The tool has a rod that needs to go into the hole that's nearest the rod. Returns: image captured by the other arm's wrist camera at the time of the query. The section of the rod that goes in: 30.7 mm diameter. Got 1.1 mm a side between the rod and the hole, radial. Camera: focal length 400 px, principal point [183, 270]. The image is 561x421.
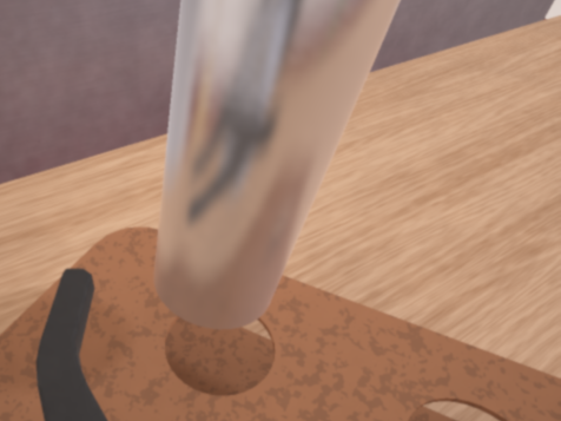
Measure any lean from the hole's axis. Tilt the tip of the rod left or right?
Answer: Right
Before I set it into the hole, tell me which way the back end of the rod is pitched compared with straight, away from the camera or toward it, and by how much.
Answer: Away from the camera by 2°
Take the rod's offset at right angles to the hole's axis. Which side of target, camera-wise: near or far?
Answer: Far.
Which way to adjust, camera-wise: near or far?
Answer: Near.
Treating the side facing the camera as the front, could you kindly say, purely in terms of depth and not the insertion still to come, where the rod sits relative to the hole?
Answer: Behind it
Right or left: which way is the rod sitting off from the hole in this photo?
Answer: left
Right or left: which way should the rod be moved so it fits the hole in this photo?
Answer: right
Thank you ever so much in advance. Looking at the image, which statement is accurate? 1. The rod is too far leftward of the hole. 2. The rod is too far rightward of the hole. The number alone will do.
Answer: 1
